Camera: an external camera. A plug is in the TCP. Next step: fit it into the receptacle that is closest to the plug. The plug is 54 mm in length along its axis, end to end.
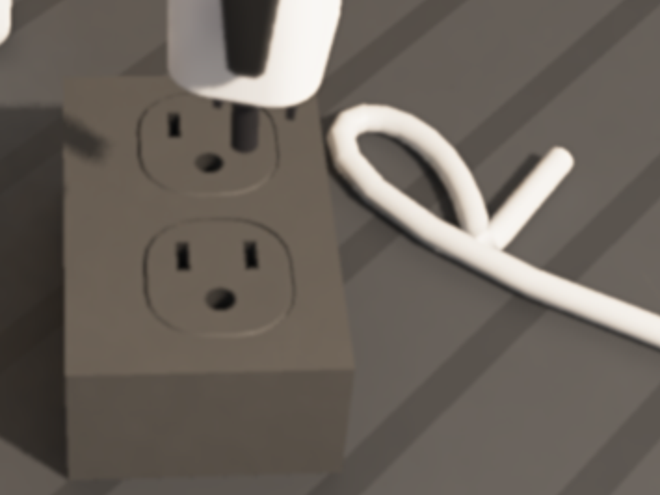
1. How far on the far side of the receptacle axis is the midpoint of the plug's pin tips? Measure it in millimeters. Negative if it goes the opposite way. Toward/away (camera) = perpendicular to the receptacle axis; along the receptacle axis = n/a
0.6

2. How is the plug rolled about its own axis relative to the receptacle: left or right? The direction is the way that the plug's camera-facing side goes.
left

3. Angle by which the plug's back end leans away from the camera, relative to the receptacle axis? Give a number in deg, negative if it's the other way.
0
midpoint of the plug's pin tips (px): [250, 123]
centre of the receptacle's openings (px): [218, 275]
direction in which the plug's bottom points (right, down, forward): [-0.03, 0.71, 0.71]

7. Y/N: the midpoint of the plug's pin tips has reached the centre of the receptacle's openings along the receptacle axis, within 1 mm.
no
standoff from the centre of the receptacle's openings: 37.7 mm
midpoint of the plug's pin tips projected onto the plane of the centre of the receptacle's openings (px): [241, 274]
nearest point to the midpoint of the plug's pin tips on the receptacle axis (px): [226, 124]
